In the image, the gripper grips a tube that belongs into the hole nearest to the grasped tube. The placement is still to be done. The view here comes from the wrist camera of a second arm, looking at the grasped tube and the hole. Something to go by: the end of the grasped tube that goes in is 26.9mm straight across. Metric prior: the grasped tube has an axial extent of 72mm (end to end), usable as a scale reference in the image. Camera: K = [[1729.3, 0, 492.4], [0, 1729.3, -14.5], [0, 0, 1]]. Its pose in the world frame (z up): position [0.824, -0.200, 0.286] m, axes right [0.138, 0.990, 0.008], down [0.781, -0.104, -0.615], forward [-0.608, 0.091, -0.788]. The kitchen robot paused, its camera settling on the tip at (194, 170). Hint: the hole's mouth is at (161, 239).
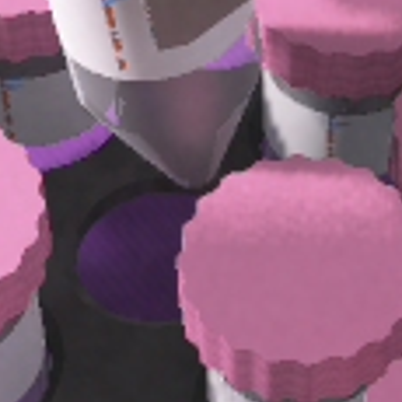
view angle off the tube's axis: 40 deg
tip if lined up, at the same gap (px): (155, 158)
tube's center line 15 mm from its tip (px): (179, 105)

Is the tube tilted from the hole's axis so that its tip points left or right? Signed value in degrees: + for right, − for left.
7

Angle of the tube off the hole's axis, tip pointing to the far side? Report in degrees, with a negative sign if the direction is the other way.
-4

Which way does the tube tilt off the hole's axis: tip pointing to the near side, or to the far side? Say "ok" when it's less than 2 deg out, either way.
near side
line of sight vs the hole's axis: 34 deg
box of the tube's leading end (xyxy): [172, 153, 216, 187]

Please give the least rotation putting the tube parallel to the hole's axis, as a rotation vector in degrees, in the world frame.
[-7, 3, -1]
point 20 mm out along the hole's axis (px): (155, 166)
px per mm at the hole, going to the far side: 5.1
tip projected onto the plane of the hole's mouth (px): (198, 251)

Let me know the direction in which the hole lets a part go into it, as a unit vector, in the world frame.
[0.06, -0.10, -0.99]

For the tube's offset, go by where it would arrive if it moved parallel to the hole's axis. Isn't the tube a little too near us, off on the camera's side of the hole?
Yes
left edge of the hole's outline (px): (72, 247)

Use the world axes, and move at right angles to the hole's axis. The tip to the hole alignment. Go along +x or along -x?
-x
